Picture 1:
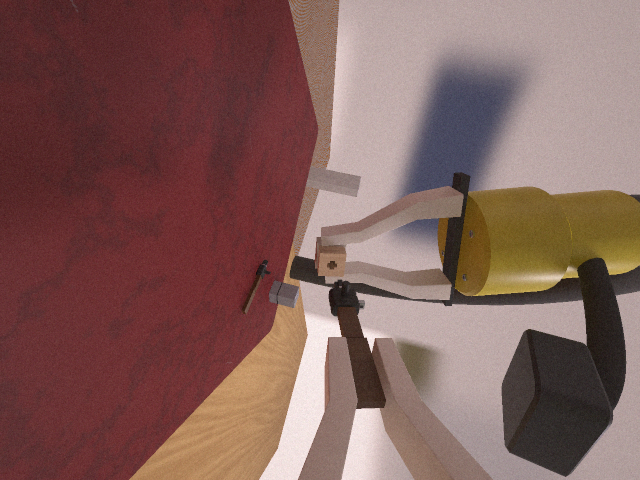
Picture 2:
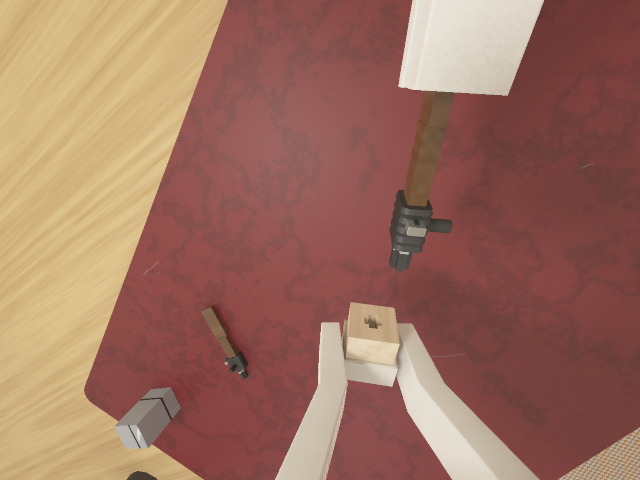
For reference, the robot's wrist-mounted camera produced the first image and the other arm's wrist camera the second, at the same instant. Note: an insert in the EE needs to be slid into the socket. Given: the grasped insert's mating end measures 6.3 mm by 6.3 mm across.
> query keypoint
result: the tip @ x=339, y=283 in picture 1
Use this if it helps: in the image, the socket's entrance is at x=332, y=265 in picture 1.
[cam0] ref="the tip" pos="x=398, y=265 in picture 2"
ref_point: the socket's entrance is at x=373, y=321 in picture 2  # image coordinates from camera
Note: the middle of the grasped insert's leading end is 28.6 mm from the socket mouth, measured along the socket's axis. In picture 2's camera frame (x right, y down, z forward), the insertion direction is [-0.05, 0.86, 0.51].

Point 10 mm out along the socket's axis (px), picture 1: x=333, y=272
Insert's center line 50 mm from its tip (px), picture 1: x=355, y=349
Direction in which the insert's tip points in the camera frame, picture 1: [-0.09, -0.45, 0.89]
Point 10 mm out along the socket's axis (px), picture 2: x=377, y=302
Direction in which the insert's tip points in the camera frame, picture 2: [-0.03, 0.84, 0.54]
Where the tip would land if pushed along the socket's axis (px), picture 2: x=384, y=325
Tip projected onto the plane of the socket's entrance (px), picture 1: x=334, y=260
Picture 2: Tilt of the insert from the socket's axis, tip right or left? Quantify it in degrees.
Right, 0.6 deg
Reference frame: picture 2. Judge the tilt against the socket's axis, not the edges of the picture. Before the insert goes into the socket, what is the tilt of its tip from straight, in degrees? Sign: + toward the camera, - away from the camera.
-2.1°
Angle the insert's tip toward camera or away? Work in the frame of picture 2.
toward
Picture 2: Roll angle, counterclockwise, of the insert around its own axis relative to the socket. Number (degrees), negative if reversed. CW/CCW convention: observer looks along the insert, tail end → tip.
0.0
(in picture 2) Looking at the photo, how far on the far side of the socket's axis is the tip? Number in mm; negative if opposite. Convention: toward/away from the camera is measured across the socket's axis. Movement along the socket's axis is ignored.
-0.2
